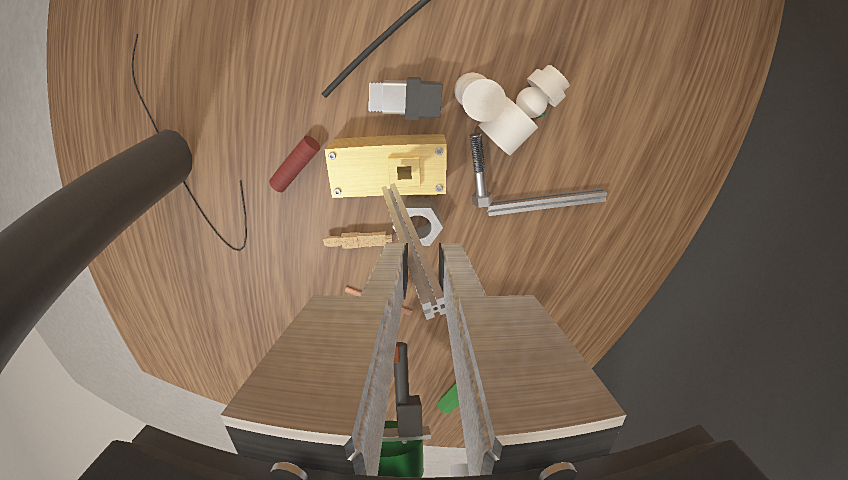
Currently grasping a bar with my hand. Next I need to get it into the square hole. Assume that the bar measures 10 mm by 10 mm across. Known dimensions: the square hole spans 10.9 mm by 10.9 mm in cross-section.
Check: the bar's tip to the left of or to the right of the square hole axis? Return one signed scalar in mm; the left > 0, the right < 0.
8.2
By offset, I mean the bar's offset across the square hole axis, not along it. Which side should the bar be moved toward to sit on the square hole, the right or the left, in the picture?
right
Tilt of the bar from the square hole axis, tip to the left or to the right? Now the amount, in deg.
Left, 14°
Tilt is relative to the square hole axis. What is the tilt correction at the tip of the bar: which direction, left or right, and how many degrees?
Right, 14°
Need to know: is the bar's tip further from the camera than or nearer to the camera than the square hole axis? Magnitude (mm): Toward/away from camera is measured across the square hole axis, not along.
Further, 8.0 mm
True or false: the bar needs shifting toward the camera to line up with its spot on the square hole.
True
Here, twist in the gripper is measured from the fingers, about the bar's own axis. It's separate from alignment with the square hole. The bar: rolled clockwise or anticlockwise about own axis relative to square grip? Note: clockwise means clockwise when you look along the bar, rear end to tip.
Anticlockwise
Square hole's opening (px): (404, 173)
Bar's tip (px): (389, 191)
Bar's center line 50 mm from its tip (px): (403, 226)
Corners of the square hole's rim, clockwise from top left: (396, 166), (411, 166), (411, 179), (397, 179)
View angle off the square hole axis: 22°
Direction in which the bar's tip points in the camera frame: [-0.24, -0.55, 0.80]
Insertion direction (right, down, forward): [0.00, -0.56, 0.83]
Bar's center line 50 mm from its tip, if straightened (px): (382, 227)
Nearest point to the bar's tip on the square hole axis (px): (403, 183)
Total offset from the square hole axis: 11.5 mm
